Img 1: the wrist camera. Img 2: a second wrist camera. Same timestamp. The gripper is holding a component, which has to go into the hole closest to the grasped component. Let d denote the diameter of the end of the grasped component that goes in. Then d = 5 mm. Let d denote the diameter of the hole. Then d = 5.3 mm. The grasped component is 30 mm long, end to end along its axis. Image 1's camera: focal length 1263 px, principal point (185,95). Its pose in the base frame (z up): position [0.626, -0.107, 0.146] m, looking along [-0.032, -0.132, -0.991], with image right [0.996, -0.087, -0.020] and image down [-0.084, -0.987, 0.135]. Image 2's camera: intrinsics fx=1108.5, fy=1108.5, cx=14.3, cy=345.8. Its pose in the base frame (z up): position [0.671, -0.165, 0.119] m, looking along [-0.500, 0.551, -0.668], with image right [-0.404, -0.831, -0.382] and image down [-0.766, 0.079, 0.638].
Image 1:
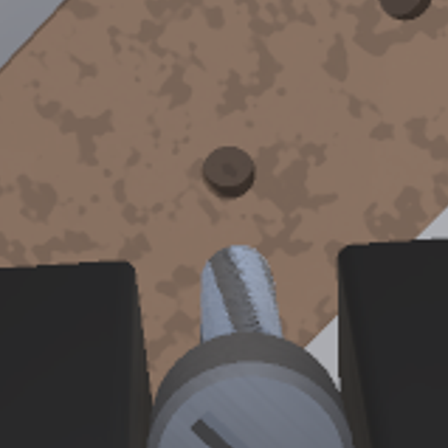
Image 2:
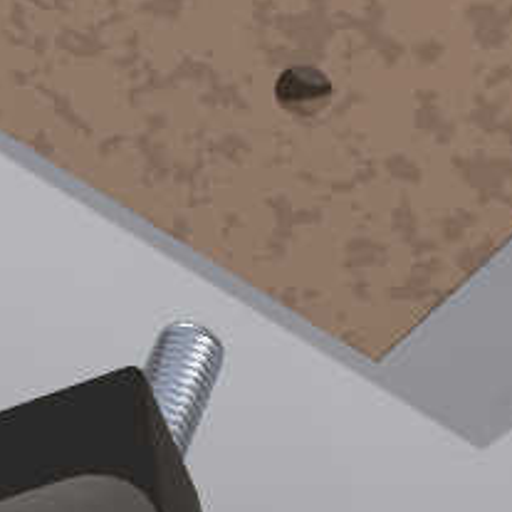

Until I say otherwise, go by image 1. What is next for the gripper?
It's lined up and straight, so slide it straight in.

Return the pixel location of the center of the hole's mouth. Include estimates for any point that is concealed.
(228,172)

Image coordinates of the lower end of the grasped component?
(237,278)

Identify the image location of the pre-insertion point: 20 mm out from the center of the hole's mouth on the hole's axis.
(231,219)

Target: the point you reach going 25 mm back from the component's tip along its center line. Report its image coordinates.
(247,420)

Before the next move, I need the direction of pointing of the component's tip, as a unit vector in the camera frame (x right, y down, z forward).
[0.02, -0.14, 0.99]

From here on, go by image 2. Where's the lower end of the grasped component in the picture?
(191,347)

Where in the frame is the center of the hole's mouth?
(303,90)

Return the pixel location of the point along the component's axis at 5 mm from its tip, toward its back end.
(171,393)

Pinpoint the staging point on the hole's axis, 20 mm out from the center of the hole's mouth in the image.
(252,209)

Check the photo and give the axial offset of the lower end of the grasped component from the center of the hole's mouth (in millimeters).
37.8 mm

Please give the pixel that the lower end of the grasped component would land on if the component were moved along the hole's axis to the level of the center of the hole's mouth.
(302,90)

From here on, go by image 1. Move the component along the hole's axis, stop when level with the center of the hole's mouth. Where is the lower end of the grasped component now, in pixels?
(229,172)
